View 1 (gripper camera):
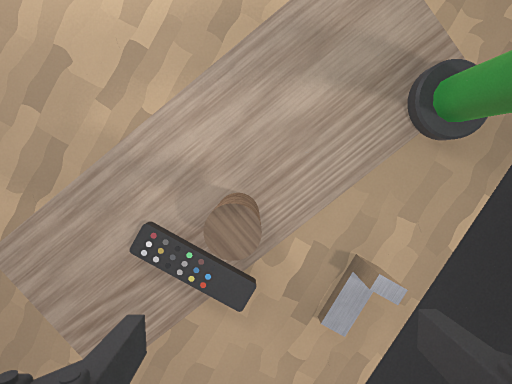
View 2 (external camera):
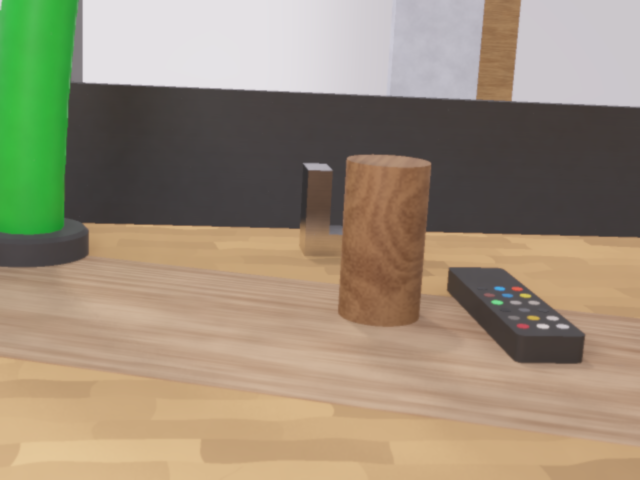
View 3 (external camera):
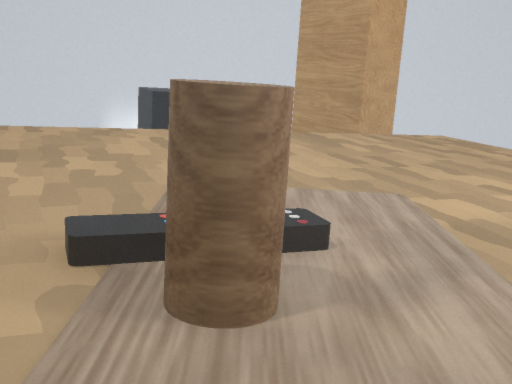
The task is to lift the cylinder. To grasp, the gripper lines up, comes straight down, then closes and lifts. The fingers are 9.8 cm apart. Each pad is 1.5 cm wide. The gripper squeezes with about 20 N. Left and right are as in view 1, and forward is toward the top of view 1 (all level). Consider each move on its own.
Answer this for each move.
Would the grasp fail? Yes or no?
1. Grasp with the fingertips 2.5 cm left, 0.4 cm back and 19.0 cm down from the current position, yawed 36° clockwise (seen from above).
No
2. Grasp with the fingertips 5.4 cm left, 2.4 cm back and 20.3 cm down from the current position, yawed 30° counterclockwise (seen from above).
Yes
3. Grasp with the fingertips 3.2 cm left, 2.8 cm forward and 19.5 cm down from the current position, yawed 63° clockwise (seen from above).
Yes
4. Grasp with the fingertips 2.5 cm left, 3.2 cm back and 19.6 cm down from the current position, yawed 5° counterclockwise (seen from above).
Yes
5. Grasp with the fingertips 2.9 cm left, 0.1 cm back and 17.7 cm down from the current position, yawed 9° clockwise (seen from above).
No
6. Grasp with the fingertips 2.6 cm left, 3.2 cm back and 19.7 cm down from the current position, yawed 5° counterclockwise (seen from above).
Yes
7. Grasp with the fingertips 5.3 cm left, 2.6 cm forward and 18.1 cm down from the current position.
Yes
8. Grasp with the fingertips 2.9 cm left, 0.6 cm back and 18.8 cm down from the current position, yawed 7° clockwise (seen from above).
No
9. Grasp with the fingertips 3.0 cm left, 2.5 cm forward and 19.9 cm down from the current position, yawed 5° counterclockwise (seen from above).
Yes
